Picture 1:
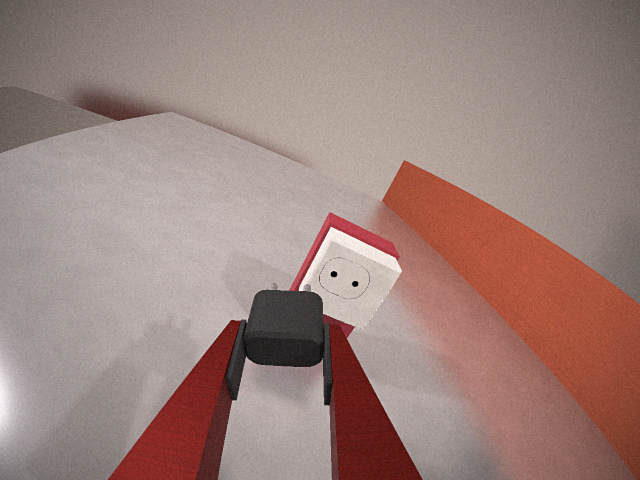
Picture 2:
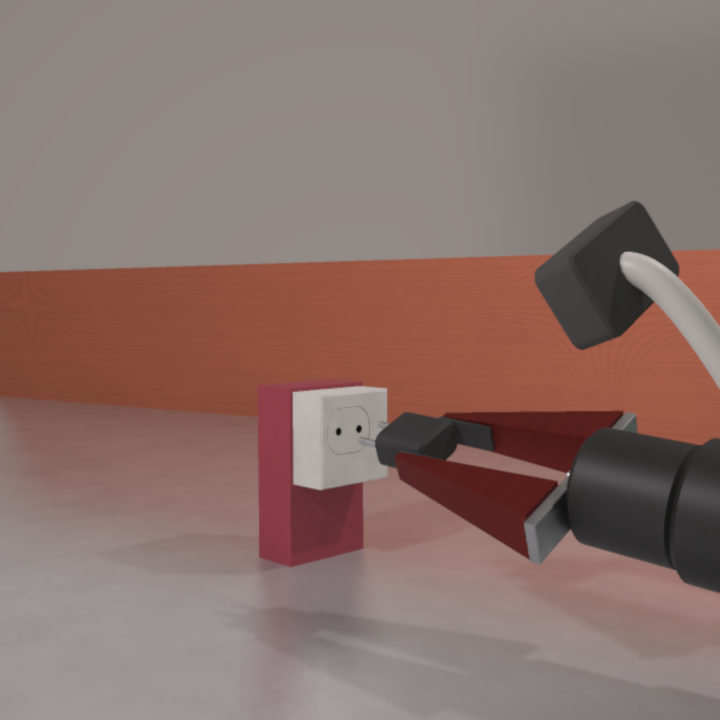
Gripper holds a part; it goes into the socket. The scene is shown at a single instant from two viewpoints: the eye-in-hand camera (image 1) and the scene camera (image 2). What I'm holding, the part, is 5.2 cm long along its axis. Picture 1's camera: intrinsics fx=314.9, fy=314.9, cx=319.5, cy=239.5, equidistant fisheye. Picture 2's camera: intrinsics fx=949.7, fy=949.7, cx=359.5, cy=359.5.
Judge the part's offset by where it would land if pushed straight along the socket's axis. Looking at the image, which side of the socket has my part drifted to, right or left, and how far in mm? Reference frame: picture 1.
Left, 36 mm

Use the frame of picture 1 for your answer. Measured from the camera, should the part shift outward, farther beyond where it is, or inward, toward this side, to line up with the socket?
Outward

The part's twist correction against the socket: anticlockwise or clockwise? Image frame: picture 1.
The twist correction is clockwise.

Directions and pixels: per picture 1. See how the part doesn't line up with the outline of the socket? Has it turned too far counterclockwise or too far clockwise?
counterclockwise

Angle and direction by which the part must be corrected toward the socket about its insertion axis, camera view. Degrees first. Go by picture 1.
24° clockwise

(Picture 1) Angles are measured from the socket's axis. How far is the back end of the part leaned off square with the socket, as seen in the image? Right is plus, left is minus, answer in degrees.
3°

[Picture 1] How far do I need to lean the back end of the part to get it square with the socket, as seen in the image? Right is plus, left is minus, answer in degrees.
-3°

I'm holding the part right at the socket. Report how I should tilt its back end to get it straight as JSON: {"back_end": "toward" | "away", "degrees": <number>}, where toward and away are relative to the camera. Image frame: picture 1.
{"back_end": "toward", "degrees": 7}

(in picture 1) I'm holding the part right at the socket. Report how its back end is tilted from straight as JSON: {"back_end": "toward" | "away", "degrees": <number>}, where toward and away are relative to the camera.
{"back_end": "away", "degrees": 7}
